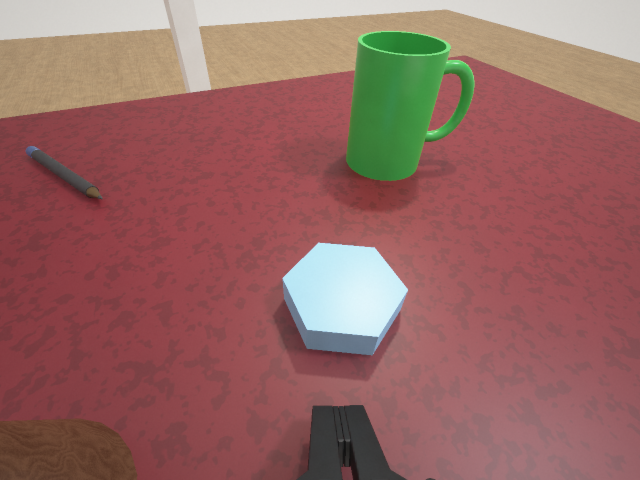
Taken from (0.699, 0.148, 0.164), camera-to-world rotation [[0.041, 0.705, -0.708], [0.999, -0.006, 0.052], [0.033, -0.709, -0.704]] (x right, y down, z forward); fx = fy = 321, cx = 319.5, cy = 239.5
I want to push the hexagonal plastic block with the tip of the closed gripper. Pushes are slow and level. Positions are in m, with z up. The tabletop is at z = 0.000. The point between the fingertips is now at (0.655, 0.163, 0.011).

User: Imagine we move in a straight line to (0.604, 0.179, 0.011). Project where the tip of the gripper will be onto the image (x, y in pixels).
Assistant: (360, 313)

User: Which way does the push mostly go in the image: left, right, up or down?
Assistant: up

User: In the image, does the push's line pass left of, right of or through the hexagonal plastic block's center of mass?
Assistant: Right of it

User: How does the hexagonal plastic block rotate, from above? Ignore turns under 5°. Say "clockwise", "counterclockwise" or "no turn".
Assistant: counterclockwise
